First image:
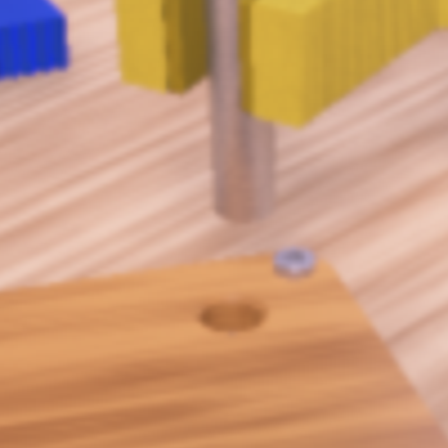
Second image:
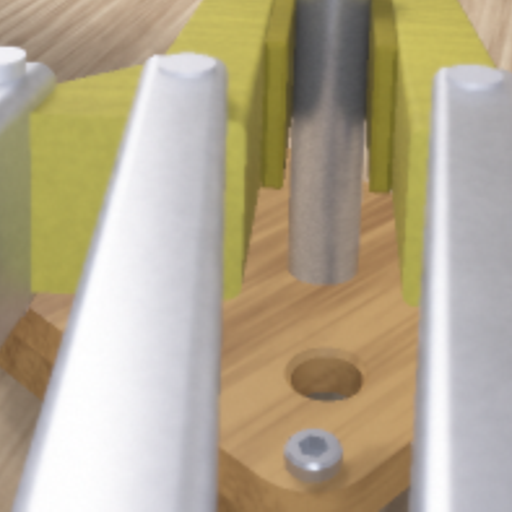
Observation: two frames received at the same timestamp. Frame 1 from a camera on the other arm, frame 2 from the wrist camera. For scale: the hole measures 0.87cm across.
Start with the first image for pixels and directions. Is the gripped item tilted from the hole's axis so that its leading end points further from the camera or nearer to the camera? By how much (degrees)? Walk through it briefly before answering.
If it were straight, the gripped item would be seen about 62° from end-on
It's seen about 60° from end-on
Its top leans 62 - 60 = 2° nearer to the camera, so its leading end points further from the camera
Answer: further, 2°

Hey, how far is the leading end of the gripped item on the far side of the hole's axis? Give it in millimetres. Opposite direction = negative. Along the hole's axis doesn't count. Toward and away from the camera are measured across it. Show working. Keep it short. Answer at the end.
The first image: leading end at [244, 207], hole at [231, 313]
The second image: leading end at [322, 266], hole at [327, 373]
Let g be the gap along the axis, d the offset away from the first image's camera, and s the offset to the right in the first image
s ≈ 1.9 mm
In the first image it looks 13.8 mm out along the axis: 0.86 g + 0.51 d = 13.8
In the second image it looks 11.3 mm out along the axis: 0.82 g - 0.49 d - 0.3 s = 11.3
Solving: g = 15.3 mm, d = 1.3 mm
Answer: 1.3

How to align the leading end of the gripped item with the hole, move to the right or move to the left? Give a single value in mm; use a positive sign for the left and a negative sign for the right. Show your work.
Leading end at [244, 207], hole at [231, 313]
Gap along the axis ≈ 15.3 mm
Pushed straight in, it lands at [244, 308]
Its miss has a component of 13.6 px to the right
Scale that way ≈ 7.32 px/mm
Offset = 13.6 / 7.32 = 1.9 mm
Answer: 1.9
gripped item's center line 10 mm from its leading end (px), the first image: [242, 138]
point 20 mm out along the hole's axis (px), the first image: [230, 179]
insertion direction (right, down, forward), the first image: [-0.02, 0.78, 0.62]
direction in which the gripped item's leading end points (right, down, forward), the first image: [0.00, 0.76, 0.65]
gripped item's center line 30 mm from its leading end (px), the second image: [332, 15]
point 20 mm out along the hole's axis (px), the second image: [332, 220]
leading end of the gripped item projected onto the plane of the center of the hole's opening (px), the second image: [319, 384]
